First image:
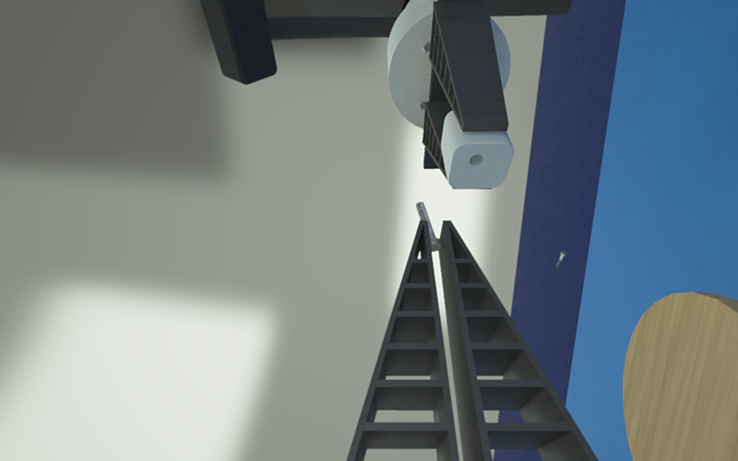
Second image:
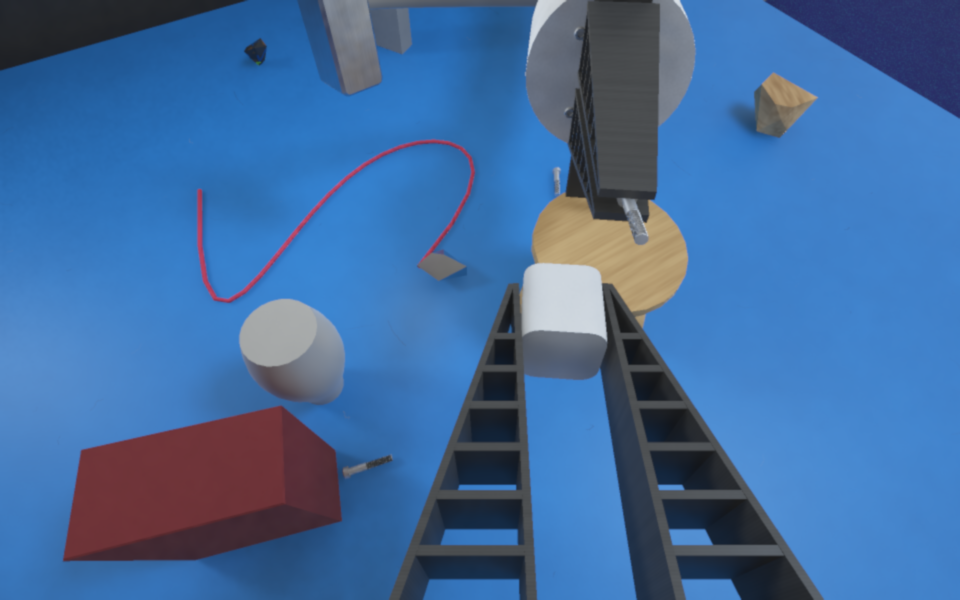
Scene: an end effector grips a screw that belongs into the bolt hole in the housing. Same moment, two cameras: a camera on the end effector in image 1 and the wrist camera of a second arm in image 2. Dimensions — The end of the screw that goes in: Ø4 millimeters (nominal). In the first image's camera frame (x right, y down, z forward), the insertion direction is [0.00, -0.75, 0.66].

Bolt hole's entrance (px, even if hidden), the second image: [548, 284]

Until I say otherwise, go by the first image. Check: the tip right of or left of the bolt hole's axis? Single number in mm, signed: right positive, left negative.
-26.2

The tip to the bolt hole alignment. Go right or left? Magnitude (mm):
26.2 mm right

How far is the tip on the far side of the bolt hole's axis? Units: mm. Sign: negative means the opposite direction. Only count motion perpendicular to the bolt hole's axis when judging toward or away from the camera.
17.6

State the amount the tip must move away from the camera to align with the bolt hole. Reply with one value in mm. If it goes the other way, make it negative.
-17.6
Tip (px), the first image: [419, 204]
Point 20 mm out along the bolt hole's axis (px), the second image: [548, 241]

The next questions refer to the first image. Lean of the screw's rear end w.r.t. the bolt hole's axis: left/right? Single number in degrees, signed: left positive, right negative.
-9.0

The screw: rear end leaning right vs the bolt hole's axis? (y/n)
Yes
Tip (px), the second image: [641, 239]
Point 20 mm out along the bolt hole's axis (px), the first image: [486, 194]
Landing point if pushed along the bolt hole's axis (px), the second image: [641, 240]
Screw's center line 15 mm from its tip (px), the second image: [632, 212]
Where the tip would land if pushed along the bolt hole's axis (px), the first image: [419, 204]
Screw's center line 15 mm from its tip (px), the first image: [428, 228]
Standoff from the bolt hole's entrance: 0.4 mm
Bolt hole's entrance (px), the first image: [476, 160]

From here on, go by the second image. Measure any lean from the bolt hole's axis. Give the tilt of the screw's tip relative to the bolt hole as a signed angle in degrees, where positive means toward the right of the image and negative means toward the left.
+3.6°

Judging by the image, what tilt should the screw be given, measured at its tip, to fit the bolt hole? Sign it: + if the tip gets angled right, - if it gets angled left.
-3.6°
